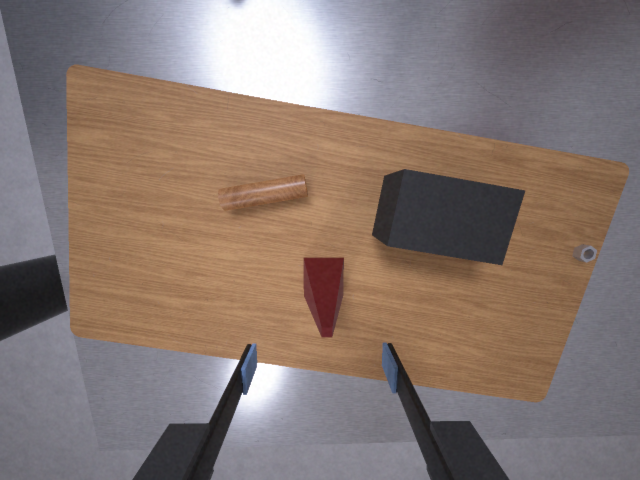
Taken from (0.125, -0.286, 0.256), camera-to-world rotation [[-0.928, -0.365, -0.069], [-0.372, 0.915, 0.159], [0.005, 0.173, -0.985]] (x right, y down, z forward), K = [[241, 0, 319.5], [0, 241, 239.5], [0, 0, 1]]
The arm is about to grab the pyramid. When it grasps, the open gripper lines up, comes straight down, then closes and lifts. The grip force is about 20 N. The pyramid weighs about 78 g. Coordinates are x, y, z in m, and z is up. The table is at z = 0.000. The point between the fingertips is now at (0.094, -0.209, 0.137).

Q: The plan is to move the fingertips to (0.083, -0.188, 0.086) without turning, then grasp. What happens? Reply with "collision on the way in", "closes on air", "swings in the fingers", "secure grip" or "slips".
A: closes on air

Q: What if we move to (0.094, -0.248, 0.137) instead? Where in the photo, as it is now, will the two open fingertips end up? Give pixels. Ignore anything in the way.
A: (281, 290) and (412, 289)

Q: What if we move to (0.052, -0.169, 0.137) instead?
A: (303, 436) and (419, 434)
